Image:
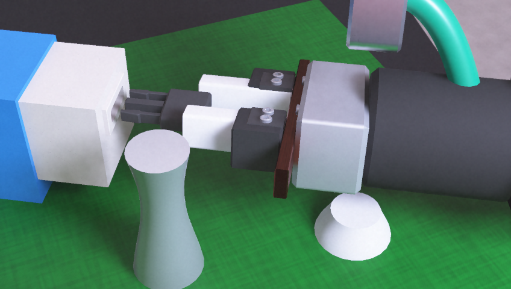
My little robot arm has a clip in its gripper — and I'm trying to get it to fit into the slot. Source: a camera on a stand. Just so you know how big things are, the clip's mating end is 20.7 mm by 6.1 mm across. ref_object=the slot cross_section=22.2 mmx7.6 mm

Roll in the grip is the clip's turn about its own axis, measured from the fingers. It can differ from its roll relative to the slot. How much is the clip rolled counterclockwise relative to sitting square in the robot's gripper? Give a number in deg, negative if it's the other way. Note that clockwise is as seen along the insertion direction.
13
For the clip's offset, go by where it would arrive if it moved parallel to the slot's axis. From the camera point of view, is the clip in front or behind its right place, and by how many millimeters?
In front, 4 mm
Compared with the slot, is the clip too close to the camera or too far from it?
Too close
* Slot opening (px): [117, 103]
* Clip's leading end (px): [125, 104]
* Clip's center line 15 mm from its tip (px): [154, 107]
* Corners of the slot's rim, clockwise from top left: [122, 84], [124, 96], [112, 123], [110, 111]
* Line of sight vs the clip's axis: 75 degrees
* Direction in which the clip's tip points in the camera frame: [-0.99, -0.10, 0.08]
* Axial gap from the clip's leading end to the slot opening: 5 mm
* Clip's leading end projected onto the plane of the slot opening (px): [115, 103]
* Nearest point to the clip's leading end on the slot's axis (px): [127, 104]
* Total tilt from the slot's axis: 0 degrees
